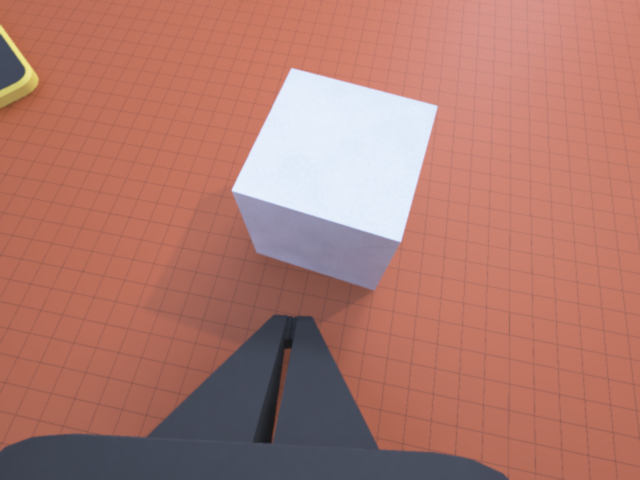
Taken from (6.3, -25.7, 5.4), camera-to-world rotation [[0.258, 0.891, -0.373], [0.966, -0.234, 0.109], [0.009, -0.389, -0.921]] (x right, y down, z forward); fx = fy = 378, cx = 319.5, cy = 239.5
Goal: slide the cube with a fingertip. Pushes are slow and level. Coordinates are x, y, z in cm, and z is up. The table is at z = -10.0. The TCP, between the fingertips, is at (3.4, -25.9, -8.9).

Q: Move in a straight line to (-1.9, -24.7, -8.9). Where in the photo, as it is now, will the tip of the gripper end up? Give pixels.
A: (290, 193)

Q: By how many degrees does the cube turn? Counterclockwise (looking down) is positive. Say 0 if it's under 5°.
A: -31
